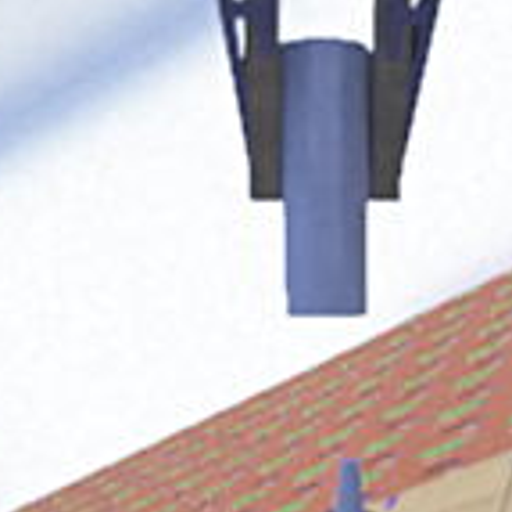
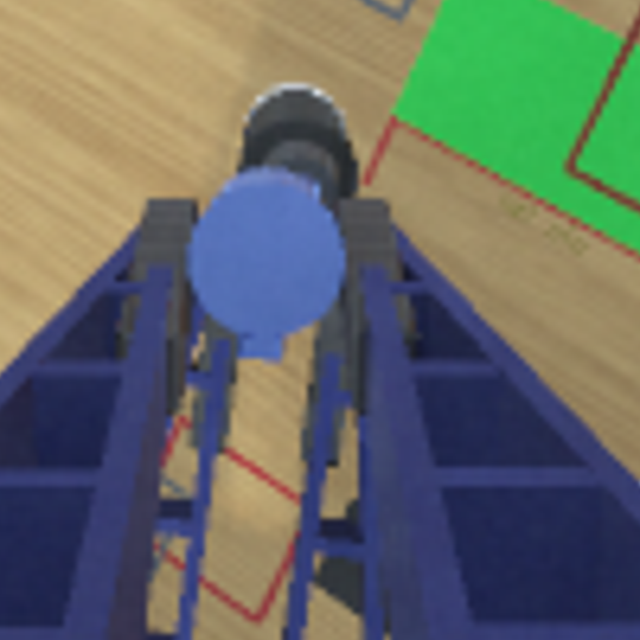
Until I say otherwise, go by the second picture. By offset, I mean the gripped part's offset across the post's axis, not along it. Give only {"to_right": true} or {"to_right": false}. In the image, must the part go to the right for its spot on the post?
{"to_right": true}

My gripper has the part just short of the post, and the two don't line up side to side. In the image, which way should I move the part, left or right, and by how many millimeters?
Right, 4.1 mm

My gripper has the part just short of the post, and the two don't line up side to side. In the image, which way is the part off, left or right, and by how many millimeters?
Left, 4.1 mm

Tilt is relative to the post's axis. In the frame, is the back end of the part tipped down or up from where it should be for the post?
up

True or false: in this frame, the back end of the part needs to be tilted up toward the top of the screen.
False

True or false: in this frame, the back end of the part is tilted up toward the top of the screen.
True
